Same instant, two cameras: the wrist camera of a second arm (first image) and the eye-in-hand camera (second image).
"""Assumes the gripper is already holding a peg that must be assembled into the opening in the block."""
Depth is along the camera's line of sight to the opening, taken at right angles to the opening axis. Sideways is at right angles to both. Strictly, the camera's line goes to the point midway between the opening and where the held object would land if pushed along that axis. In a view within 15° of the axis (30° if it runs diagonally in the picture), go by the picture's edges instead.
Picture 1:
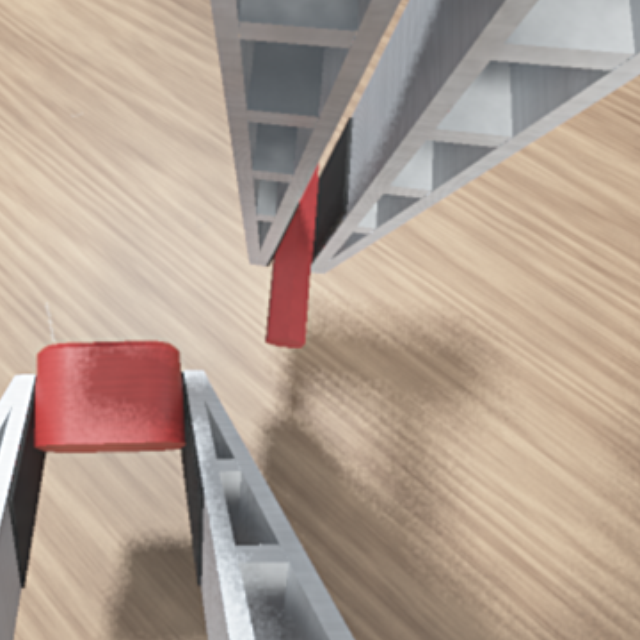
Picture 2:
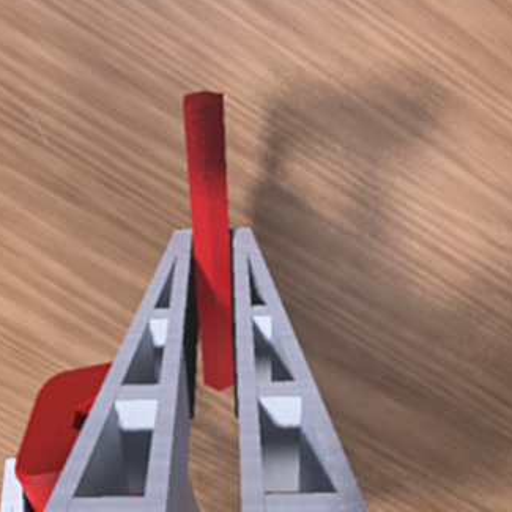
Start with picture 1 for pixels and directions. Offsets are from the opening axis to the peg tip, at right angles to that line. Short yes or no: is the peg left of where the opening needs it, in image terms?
No

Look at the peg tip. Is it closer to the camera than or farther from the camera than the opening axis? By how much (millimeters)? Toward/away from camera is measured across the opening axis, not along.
farther, 5.2 mm

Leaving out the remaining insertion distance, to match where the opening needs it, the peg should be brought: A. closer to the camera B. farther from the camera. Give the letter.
A

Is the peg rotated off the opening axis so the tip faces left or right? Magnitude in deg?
left, 11°

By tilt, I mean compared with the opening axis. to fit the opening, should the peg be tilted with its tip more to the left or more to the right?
right

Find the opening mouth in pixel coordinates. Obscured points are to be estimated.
(127, 355)

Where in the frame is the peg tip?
(284, 343)

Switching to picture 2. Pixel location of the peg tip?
(219, 376)

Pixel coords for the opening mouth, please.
(91, 414)

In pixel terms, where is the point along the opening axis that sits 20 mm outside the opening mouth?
(59, 348)

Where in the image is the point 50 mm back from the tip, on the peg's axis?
(207, 175)

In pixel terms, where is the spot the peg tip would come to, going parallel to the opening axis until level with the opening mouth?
(221, 382)

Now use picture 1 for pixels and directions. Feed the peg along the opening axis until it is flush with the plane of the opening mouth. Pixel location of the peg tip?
(285, 352)
